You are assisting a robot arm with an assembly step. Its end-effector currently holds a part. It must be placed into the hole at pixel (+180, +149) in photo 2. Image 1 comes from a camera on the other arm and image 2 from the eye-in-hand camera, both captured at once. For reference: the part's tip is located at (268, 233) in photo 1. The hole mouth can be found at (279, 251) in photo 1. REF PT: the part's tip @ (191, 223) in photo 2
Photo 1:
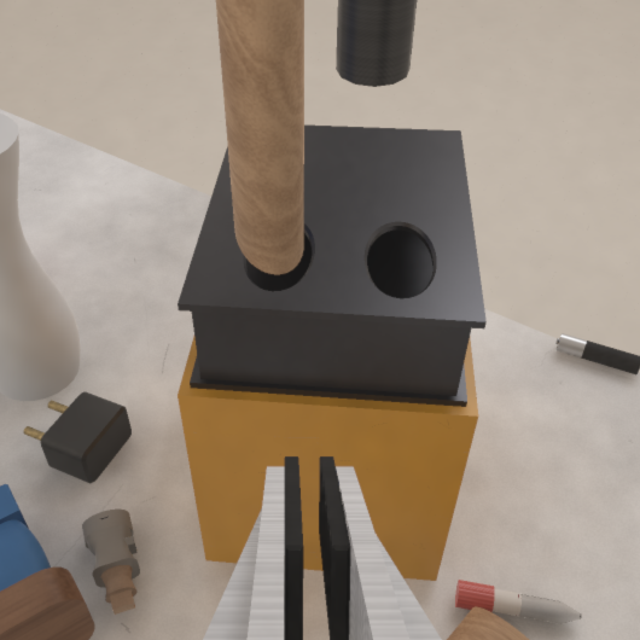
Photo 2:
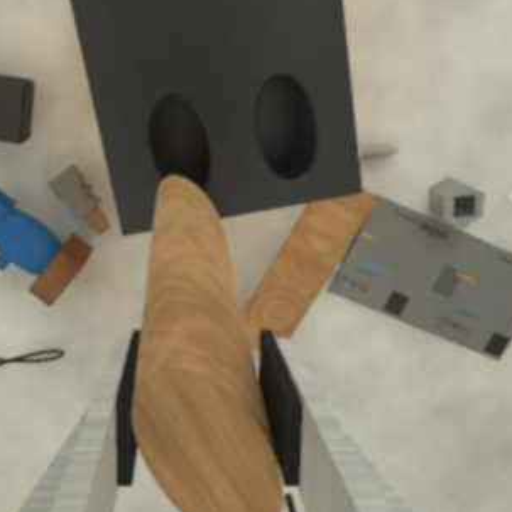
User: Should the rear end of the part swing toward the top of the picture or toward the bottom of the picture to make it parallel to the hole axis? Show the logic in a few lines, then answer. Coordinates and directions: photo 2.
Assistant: Tip at (191, 223)
50 mm back along its center line: (195, 279)
If it were straight, that would be at (194, 272)
The difference has a component of 7.1 px toward the bottom of the picture
At about 3.47 px/mm, that's 7.1 / 3.47 = 2.0 mm
Its rear end leans asin(2.0 / 50) = 2° that way, so its tip points toward the top of the picture
Final answer: Up

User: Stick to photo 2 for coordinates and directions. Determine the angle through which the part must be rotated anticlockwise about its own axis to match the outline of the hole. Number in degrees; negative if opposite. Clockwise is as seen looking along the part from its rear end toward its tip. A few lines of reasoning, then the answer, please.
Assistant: Across its tip, its midline runs from (167, 235) to (216, 210)
Matched to the hole, that would run from (164, 228) to (218, 218)
So it's rolled about 17° anticlockwise
Final answer: -17

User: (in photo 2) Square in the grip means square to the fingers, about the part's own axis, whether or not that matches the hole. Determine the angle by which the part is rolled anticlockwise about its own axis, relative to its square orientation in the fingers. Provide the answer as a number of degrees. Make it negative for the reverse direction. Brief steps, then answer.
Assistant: Across its tip, its midline runs from (167, 235) to (216, 210)
Square in the fingers, that would run from (164, 223) to (219, 223)
So it's rolled about 28° anticlockwise
Final answer: +28

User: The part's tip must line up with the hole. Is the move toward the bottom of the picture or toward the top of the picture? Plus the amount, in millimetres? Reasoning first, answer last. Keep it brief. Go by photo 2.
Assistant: Tip at (191, 223), hole at (180, 149)
Gap along the axis ≈ 23.5 mm
Pushed straight in, it lands at (190, 206)
Its miss has a component of 57.4 px toward the bottom of the picture
Scale that way ≈ 2.59 px/mm
Offset = 57.4 / 2.59 = 22.2 mm
Final answer: Up, 22.2 mm

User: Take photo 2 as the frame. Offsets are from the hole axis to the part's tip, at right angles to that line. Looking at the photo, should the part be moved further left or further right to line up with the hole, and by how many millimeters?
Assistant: Further left, 3.9 mm

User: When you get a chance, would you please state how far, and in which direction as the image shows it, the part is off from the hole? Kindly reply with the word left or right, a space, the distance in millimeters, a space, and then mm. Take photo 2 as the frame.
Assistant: right 3.9 mm

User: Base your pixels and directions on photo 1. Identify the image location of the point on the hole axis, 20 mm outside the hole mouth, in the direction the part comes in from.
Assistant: (278, 200)

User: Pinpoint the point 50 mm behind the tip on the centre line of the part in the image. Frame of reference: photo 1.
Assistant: (261, 69)

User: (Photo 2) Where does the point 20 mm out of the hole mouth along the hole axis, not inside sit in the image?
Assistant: (180, 158)

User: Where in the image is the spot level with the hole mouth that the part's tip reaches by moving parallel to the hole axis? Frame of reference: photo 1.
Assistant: (270, 294)
